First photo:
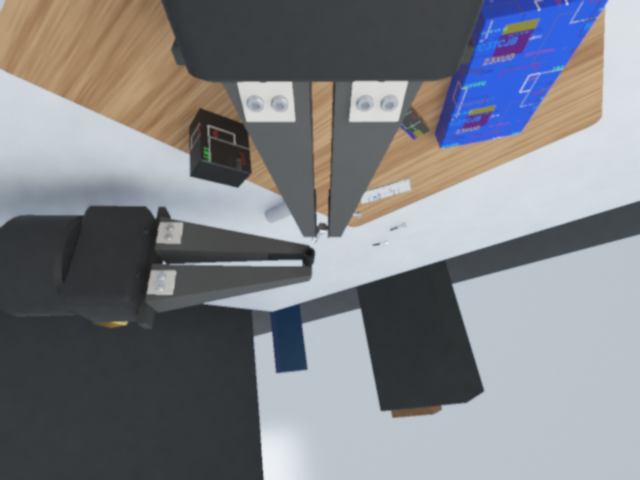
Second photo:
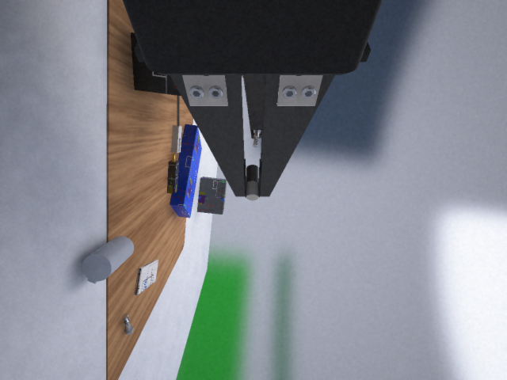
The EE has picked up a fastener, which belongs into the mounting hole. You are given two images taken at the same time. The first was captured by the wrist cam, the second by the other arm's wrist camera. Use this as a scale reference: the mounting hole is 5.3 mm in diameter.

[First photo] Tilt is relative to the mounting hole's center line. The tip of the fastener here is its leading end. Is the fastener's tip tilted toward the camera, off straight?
No.
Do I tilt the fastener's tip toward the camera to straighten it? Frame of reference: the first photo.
Yes.
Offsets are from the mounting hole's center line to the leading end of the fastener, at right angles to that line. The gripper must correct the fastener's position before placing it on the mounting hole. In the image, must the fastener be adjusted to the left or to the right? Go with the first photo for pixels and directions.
To the left
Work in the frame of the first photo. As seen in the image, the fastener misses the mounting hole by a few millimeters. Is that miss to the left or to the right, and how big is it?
To the right, 2.6 mm
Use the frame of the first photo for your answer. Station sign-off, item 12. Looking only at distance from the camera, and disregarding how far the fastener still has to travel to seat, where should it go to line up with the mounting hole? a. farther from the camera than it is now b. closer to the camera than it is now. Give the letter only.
a
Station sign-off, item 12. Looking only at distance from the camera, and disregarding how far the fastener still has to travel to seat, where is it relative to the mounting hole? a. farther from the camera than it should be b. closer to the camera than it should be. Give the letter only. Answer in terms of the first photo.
b
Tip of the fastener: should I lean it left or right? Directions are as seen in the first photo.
Right.
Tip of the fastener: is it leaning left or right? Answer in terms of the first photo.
Left.
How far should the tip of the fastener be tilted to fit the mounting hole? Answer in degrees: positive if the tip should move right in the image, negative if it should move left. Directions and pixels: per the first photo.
+11°
